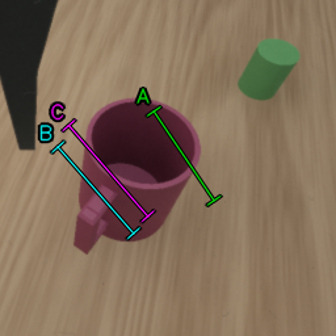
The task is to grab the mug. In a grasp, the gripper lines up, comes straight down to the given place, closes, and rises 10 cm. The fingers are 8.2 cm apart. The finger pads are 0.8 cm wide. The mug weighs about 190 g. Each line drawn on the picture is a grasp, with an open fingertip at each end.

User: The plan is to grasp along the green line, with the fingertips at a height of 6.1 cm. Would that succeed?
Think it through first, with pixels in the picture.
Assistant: Open fingertips: (153, 111) and (214, 200)
Way in: clear.
The fingers overlap it by 2.3 cm from their tips.
They meet a corner or a slope.
That's too steep for friction to hold.
Answer: No
